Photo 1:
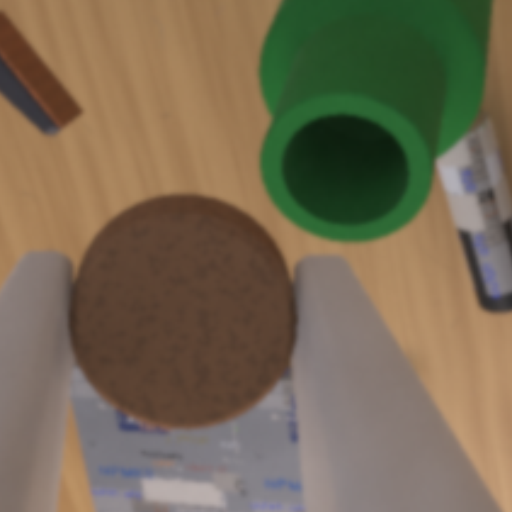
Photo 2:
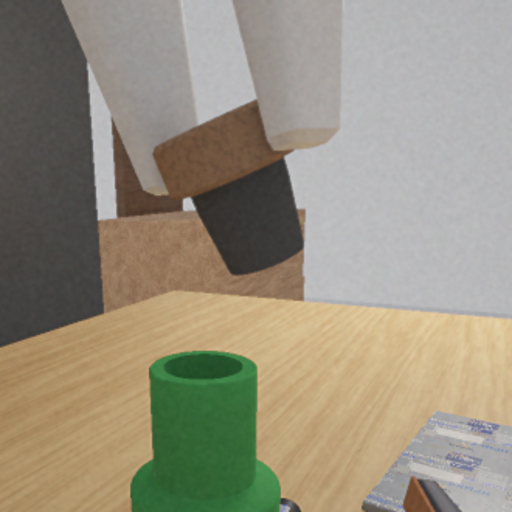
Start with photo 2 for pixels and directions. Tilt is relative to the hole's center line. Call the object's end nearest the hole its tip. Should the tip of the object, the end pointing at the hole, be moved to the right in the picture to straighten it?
No

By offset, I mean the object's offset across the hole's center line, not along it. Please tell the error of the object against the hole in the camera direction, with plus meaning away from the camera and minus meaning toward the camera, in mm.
-12.1 mm

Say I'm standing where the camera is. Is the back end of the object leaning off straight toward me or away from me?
Toward

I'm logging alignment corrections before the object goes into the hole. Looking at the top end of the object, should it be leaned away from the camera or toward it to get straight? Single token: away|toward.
away

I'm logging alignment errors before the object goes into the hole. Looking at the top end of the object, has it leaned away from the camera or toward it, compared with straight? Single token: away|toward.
toward

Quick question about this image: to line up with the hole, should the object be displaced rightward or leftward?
It should be displaced leftward.
